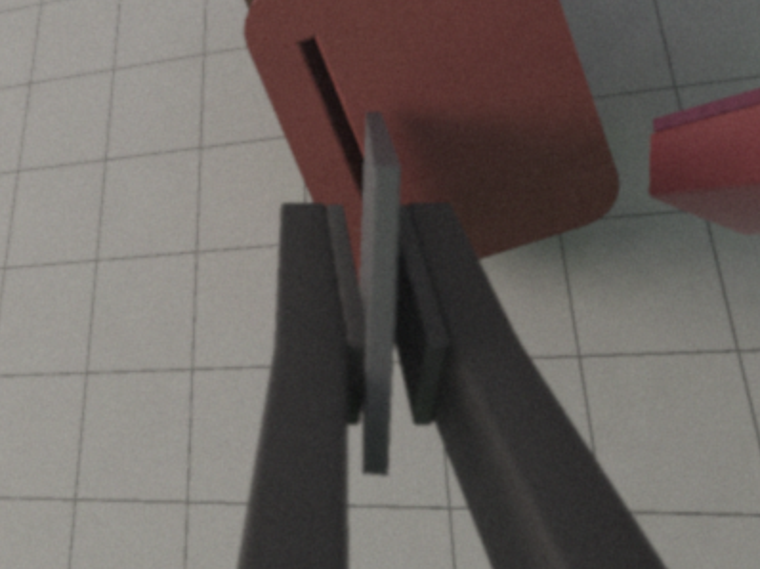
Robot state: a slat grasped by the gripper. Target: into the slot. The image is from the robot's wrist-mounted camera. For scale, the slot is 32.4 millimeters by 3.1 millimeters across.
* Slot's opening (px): (339, 119)
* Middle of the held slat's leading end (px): (370, 198)
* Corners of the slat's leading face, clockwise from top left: (366, 111), (381, 111), (374, 283), (359, 282)
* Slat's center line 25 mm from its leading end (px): (372, 227)
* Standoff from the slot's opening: 5.3 mm
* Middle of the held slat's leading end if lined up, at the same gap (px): (340, 128)
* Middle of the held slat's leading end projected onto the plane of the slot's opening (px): (369, 187)
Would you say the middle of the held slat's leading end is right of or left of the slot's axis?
Right
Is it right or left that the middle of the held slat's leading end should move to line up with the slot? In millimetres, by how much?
4.2 mm left
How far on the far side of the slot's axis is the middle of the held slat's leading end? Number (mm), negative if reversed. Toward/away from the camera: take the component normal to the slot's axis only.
13.9
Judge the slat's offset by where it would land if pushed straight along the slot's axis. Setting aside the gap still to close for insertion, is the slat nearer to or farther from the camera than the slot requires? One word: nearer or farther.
farther
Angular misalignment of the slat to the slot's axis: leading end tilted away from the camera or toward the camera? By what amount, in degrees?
11° away
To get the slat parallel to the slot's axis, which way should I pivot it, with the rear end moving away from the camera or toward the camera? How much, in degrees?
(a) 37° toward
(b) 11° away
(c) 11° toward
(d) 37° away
b
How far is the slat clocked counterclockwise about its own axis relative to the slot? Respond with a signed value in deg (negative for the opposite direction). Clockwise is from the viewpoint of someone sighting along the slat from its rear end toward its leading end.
-23
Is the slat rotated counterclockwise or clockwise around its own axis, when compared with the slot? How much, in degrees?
23° clockwise
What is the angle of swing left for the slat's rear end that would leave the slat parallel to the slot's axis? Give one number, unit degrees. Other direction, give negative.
-1
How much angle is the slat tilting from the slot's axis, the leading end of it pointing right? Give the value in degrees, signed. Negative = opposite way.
1
